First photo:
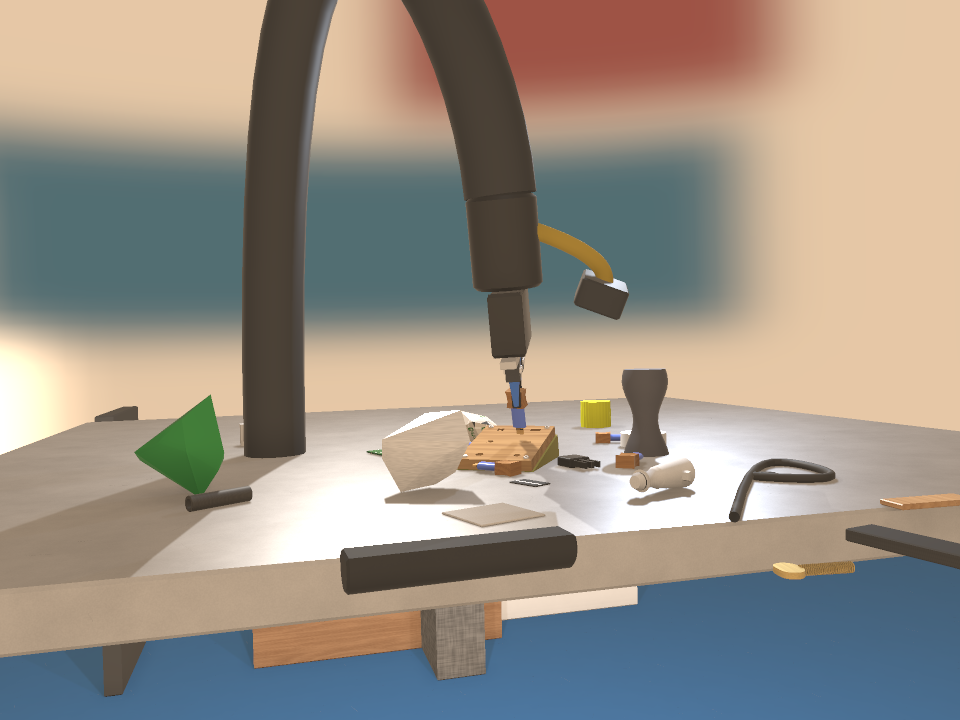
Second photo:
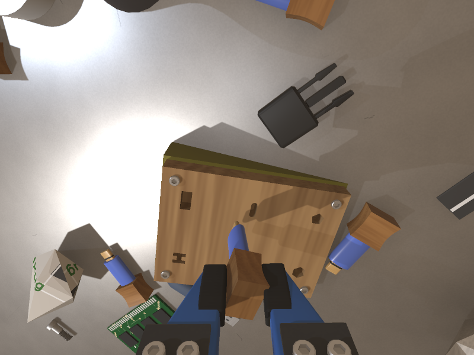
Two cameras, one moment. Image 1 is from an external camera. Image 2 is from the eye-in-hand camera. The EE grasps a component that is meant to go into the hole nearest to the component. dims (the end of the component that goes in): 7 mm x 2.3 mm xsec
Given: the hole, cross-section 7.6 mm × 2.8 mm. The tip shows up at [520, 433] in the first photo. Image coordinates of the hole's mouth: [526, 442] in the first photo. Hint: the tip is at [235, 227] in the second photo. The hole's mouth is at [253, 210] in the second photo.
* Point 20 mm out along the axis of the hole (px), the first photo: [524, 419]
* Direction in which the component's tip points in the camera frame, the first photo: [0.12, 0.95, 0.28]
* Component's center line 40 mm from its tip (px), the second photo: [245, 300]
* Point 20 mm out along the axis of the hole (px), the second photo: [258, 236]
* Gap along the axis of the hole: 4.7 mm
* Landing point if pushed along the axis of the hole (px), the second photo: [234, 221]
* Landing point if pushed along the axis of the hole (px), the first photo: [520, 438]
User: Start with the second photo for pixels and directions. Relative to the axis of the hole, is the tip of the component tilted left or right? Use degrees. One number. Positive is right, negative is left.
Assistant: -3
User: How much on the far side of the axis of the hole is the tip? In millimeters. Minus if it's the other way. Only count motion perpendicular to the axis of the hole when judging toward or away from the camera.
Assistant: 4.9
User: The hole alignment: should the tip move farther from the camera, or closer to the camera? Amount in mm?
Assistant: Closer, 4.9 mm
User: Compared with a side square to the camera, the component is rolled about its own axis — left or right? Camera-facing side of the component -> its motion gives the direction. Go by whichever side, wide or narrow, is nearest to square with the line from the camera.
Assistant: Right
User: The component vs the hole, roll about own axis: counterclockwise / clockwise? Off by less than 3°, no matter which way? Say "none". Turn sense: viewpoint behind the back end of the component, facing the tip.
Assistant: Clockwise
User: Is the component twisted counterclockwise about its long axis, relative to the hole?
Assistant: No
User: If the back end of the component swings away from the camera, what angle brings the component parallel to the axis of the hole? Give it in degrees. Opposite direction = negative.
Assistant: -1
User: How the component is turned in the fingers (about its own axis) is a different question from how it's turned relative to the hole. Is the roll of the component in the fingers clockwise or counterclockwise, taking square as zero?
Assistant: Clockwise
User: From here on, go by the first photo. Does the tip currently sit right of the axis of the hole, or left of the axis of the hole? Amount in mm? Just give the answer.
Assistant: Left, 4.8 mm
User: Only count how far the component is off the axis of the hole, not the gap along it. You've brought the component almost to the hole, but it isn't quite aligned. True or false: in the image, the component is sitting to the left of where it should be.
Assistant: True
